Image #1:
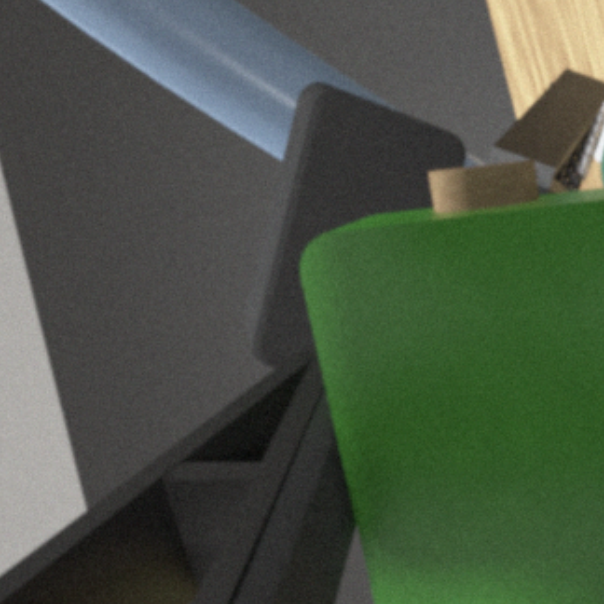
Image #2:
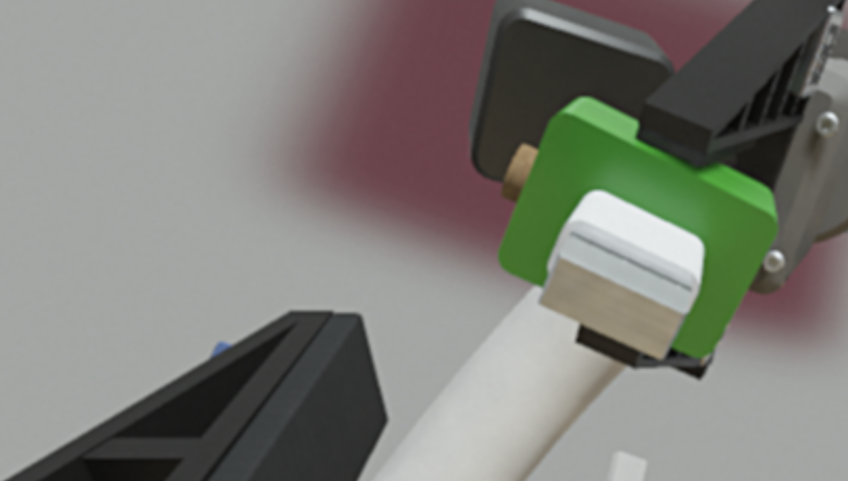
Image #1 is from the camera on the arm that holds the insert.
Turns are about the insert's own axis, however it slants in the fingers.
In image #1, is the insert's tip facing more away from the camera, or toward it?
Away

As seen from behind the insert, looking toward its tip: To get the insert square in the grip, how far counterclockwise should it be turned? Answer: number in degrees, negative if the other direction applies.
-7

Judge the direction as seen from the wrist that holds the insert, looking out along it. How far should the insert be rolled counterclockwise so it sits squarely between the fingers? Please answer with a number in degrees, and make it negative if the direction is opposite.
-7

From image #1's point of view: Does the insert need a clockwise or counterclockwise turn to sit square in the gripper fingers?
Clockwise

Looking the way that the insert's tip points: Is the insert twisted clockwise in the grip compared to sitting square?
No
